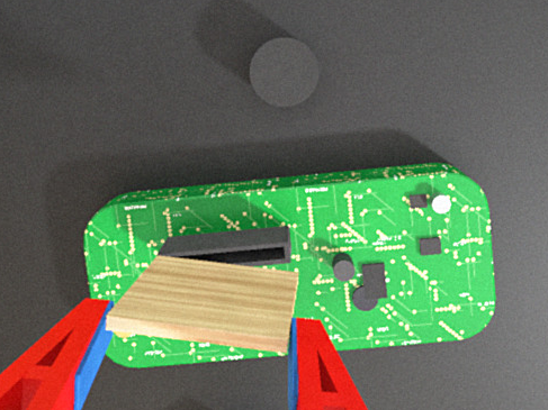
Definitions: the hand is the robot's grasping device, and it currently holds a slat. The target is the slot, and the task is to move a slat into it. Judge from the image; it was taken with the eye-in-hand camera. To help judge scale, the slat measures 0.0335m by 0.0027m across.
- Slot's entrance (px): (223, 258)
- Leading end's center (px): (227, 269)
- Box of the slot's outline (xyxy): [162, 246, 285, 270]
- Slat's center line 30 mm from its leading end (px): (204, 316)
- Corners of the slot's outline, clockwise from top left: (162, 257), (284, 246), (285, 258), (163, 270)
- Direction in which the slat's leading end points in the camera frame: [0.08, -0.09, 0.99]
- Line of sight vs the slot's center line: 18.2 degrees
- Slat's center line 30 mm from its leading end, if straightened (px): (212, 318)
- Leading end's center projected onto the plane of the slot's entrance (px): (238, 233)

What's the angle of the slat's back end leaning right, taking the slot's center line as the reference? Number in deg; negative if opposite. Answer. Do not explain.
-3.1

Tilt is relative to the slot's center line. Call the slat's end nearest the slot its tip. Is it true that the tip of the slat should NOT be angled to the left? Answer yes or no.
no

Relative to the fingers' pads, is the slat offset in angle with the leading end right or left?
Right

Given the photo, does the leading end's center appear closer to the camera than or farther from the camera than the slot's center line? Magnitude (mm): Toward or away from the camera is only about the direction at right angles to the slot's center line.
Closer, 8.2 mm

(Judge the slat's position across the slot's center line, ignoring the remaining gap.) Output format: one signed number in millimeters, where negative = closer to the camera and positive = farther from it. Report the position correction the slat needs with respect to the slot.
8.2

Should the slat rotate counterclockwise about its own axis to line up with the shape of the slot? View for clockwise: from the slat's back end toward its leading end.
Yes

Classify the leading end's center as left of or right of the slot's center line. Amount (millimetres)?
Right, 1.7 mm

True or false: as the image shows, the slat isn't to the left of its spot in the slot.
True
